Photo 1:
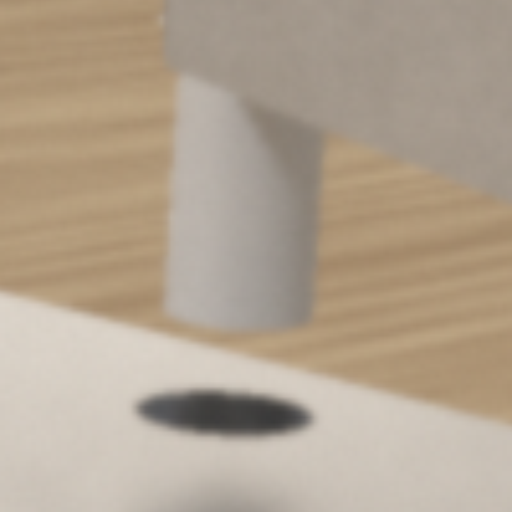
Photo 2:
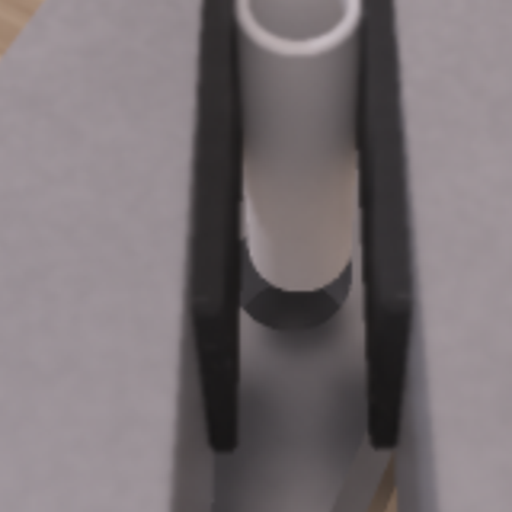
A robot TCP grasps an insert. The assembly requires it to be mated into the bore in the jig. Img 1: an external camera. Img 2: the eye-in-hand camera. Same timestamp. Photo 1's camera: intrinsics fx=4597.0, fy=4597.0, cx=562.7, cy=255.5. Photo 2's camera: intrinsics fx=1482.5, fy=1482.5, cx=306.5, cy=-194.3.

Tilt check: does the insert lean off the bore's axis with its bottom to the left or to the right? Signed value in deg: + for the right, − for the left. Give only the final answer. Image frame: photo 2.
0

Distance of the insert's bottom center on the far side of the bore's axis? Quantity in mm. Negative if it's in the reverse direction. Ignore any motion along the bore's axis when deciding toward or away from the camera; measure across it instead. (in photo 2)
-0.2

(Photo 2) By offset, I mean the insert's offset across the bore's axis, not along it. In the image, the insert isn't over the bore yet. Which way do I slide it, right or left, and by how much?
Left, 0.6 mm

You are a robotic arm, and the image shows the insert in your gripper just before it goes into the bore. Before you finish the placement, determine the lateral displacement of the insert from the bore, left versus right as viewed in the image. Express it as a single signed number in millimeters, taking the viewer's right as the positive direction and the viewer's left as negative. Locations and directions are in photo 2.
+0.6 mm

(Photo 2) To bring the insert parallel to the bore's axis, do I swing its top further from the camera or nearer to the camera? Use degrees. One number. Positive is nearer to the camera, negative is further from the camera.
0
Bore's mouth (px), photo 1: x=224, y=413
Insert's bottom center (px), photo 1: x=239, y=313
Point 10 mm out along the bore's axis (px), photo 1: x=237, y=211
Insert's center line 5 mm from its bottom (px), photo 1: x=245, y=211
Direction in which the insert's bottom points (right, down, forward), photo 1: [-0.08, 0.97, 0.22]
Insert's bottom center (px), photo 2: x=300, y=243
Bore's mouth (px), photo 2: x=291, y=272
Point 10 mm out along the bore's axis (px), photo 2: x=290, y=203
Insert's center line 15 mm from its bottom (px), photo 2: x=299, y=127
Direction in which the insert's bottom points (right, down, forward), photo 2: [0.00, 0.69, 0.72]
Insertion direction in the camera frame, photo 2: [0.00, 0.69, 0.72]
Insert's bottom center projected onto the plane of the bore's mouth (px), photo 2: x=300, y=275
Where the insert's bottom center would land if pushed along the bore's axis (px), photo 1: x=232, y=410
